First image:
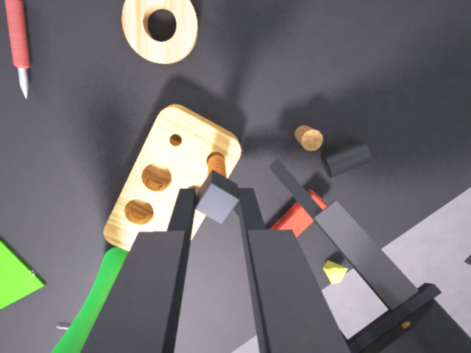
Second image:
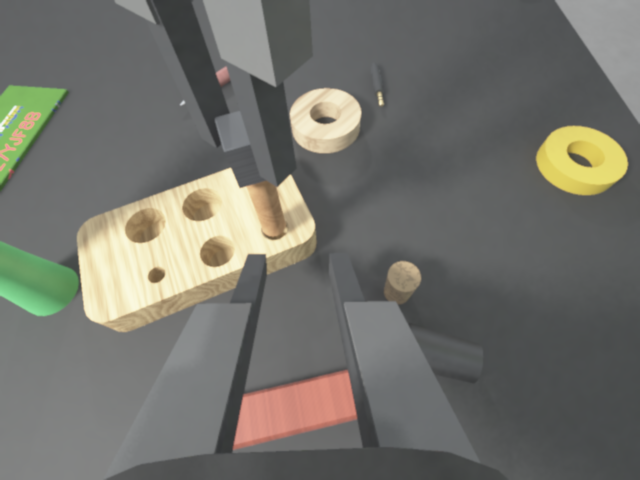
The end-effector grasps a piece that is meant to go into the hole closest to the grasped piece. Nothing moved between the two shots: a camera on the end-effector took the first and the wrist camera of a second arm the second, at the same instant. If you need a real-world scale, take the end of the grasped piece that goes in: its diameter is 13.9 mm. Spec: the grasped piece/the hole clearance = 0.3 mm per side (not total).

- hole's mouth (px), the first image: [215, 160]
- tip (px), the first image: [216, 163]
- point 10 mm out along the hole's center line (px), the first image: [215, 164]
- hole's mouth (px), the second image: [274, 228]
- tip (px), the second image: [273, 225]
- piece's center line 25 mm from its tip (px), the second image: [266, 201]
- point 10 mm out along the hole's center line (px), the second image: [272, 219]
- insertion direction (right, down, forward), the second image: [0.04, 0.46, 0.88]
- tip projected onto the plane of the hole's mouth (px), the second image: [275, 230]
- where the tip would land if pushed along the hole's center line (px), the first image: [216, 161]

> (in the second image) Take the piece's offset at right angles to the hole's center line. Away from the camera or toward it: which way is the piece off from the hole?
toward

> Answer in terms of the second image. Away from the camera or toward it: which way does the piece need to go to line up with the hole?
away

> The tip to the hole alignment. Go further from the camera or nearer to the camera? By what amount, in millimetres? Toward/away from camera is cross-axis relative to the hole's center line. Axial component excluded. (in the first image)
0.7 mm nearer
